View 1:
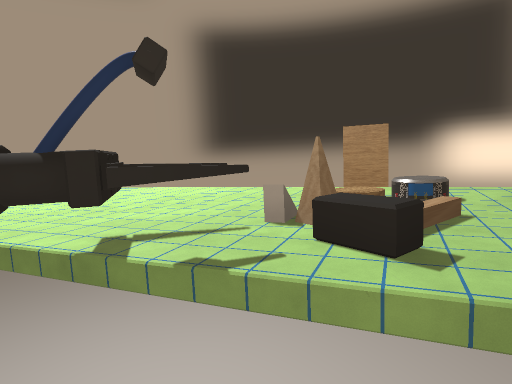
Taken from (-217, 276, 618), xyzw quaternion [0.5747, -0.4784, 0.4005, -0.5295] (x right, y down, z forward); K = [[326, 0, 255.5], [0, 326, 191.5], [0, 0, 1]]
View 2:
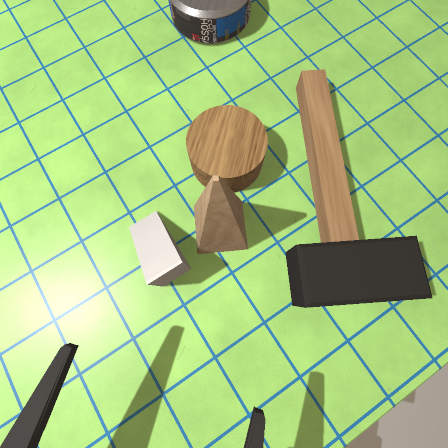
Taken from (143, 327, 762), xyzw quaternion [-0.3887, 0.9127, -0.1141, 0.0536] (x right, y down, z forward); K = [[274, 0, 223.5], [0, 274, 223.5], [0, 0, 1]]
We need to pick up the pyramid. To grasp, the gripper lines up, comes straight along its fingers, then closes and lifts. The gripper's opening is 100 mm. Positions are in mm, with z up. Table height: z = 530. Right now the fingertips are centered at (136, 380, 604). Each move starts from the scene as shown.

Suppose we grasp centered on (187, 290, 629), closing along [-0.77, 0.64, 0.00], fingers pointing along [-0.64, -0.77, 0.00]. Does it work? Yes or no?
Yes

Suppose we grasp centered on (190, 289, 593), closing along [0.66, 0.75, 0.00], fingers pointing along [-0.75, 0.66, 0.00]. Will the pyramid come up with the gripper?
Yes

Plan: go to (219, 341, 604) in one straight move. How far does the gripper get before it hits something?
All the way
